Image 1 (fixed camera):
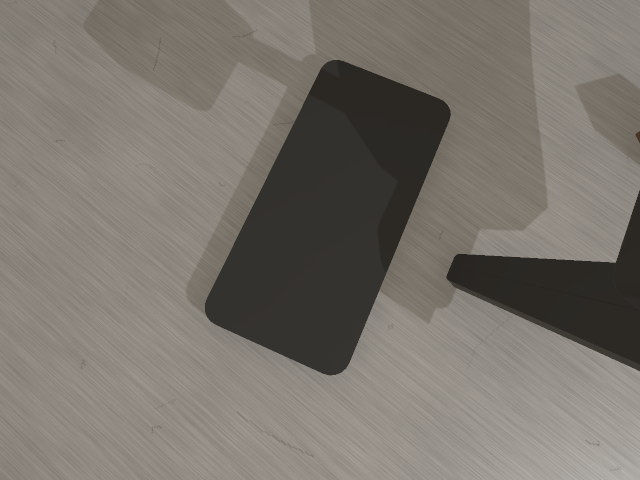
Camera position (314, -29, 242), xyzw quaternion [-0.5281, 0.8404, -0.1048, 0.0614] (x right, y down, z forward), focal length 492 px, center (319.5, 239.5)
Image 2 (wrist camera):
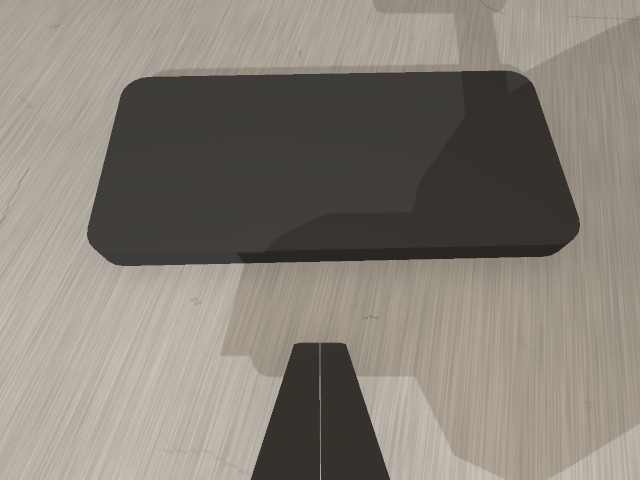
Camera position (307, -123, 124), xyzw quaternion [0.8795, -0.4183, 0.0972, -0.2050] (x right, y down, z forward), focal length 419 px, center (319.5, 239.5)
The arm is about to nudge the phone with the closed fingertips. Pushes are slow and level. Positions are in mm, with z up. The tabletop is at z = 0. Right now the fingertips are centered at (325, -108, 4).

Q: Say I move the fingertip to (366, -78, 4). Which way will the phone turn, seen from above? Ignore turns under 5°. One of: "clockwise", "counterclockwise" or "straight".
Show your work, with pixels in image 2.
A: The push goes from (320, 353) to (327, 198).
In image 2, it goes mostly up.
The center of mass is at (331, 159).
The push's line passes through the center of mass.
Pushing up, through the center of mass, slides it with almost no turn.
Answer: straight

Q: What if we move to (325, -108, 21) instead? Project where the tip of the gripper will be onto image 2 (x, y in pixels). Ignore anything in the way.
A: (319, 340)
